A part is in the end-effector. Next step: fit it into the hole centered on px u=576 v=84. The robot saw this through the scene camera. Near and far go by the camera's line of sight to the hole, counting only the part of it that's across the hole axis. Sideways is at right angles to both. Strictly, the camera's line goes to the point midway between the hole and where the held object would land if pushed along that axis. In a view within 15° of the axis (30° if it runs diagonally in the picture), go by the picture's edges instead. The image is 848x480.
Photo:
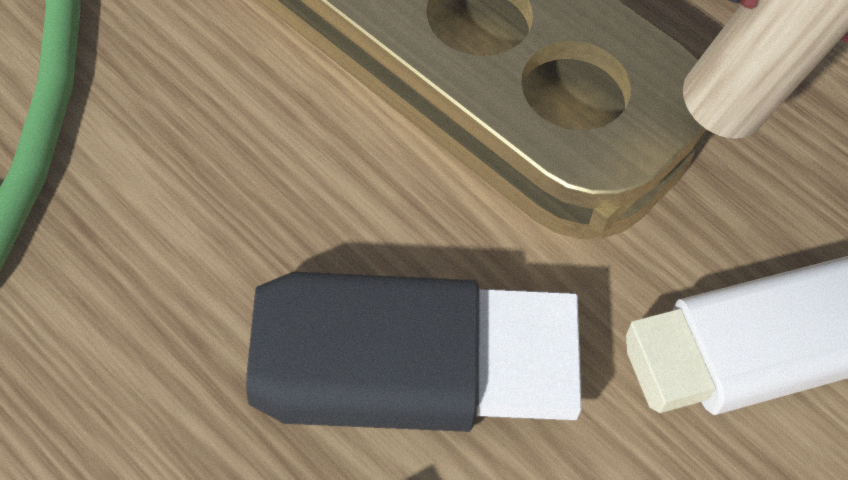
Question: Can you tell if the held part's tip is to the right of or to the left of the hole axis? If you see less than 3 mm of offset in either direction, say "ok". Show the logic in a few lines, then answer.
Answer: Tip at [719, 105], hole at [576, 84]
Gap along the axis ≈ 3.0 mm
Pushed straight in, it lands at [715, 115]
Its miss has a component of 141.9 px to the right
Scale that way ≈ 5.55 px/mm
Offset = 141.9 / 5.55 = 25.6 mm
Final answer: Right

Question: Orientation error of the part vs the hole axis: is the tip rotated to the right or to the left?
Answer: Left
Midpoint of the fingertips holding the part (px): [791, 21]
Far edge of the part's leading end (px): [726, 81]
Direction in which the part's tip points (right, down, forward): [-0.23, 0.44, 0.87]
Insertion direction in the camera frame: [-0.04, 0.49, 0.87]
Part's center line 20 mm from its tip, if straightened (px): [749, 35]
